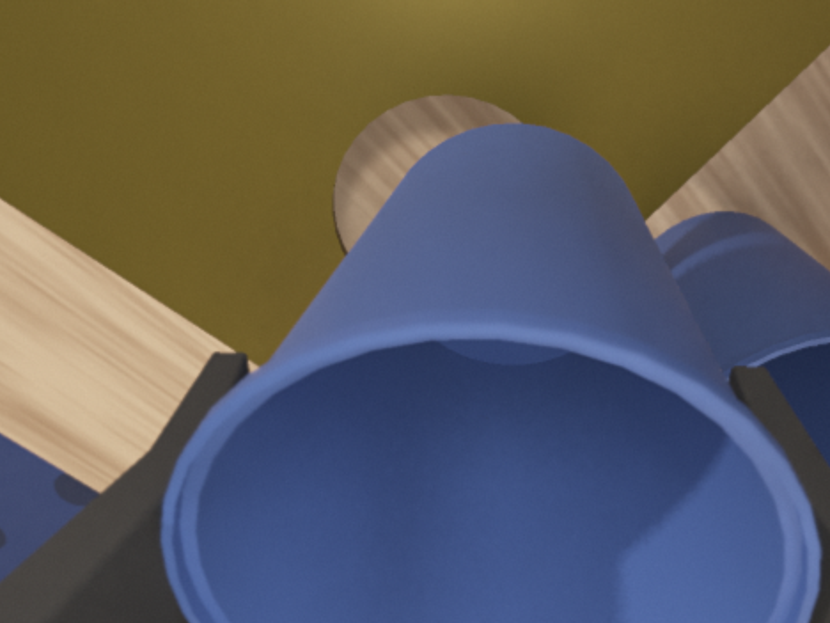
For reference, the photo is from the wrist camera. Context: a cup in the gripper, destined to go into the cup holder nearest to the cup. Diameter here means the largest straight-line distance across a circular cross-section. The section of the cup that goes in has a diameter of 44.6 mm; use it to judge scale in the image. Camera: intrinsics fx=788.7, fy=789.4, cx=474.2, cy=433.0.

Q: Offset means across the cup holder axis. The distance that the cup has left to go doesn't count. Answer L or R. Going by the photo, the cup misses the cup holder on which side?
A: R
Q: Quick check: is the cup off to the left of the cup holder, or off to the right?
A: It's off to the right.
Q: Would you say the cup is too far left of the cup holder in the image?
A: No
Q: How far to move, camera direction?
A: 3.5 mm away from the camera.
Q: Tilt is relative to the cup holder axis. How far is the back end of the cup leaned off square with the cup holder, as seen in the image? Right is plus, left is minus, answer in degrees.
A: -5.8°
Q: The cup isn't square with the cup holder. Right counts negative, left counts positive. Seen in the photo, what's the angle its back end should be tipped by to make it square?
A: -5.8°
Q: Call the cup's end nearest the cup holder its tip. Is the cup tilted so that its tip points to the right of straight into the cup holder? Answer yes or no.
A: yes
